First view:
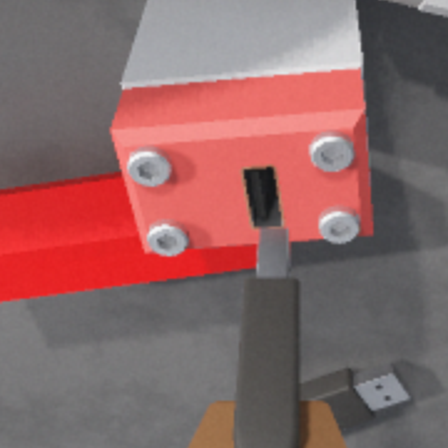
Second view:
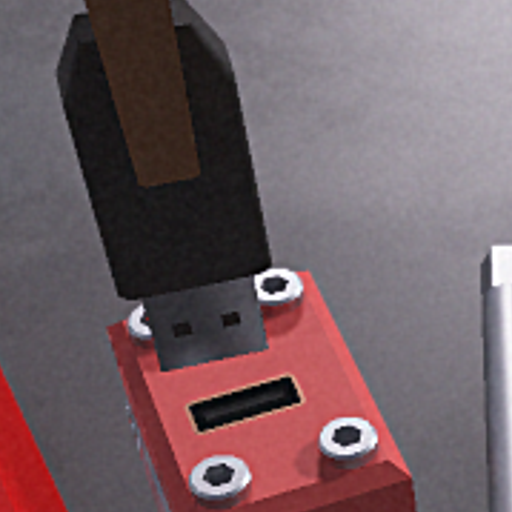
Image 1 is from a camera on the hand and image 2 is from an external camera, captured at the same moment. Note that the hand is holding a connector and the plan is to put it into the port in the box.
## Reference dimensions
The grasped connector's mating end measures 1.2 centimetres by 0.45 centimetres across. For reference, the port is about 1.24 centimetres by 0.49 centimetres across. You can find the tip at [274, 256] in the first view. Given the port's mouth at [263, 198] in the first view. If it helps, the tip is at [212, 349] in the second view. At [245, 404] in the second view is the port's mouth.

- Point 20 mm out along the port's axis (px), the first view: [258, 288]
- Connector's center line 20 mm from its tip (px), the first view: [271, 361]
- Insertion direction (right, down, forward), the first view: [0.00, -0.57, 0.82]
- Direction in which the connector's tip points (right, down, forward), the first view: [0.00, -0.57, 0.82]
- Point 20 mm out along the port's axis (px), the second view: [214, 272]
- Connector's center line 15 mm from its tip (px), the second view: [186, 244]
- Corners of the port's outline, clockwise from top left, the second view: [187, 405], [290, 375], [302, 402], [198, 433]
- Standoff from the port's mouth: 11 mm
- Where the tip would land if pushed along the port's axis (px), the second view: [229, 420]
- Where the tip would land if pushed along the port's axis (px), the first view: [276, 208]

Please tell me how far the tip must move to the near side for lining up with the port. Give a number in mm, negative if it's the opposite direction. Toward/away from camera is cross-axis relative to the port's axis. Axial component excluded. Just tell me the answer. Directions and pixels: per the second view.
-2

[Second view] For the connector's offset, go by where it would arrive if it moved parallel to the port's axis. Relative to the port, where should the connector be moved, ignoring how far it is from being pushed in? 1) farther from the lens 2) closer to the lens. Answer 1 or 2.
1

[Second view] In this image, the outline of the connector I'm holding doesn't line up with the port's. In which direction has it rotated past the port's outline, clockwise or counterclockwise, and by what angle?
Clockwise, 5.8°.

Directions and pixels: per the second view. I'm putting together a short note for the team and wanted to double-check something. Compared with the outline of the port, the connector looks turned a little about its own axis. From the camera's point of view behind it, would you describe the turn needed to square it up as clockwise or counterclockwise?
Counterclockwise
